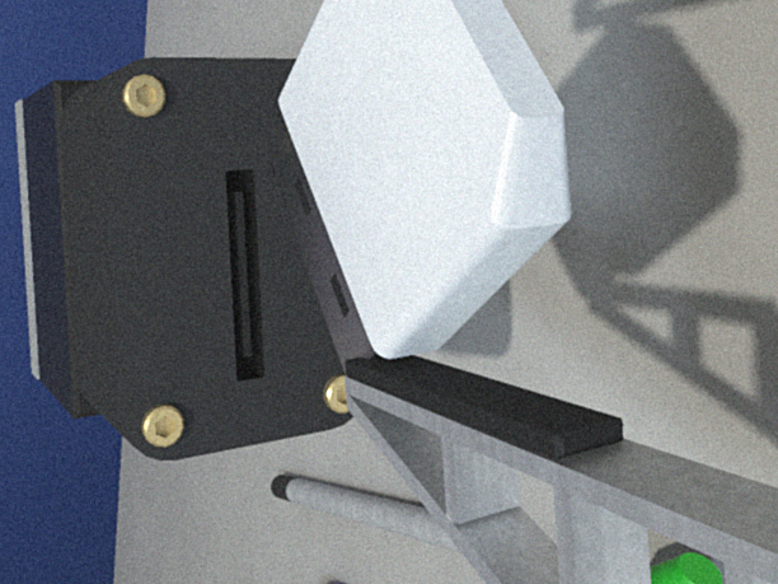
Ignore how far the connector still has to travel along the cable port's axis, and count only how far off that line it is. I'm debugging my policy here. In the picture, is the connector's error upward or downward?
Upward
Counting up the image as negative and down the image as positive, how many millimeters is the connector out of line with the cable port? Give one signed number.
-3.1 mm
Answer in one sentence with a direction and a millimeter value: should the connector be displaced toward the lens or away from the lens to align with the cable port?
It should be displaced 0.9 mm away from the lens.
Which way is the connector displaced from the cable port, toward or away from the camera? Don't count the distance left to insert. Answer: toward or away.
toward
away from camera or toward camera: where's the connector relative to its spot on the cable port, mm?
toward camera, 0.9 mm
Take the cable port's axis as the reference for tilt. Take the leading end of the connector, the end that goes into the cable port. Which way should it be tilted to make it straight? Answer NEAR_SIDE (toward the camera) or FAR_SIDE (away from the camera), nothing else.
NEAR_SIDE
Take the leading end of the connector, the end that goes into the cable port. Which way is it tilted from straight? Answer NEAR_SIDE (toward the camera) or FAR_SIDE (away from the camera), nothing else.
FAR_SIDE
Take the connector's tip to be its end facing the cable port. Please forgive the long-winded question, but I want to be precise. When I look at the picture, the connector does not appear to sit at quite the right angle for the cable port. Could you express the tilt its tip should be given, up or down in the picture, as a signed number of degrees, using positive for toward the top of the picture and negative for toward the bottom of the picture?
+33.3°
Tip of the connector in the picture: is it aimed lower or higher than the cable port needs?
lower
